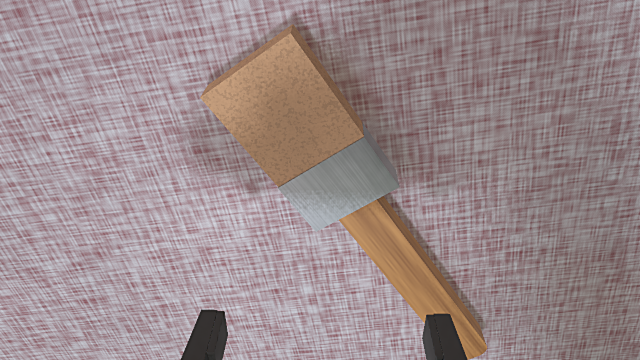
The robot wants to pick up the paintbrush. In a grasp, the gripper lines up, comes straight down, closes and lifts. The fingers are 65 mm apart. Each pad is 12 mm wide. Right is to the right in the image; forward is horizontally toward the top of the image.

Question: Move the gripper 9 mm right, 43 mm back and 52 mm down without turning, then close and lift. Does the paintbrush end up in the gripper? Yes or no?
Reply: No
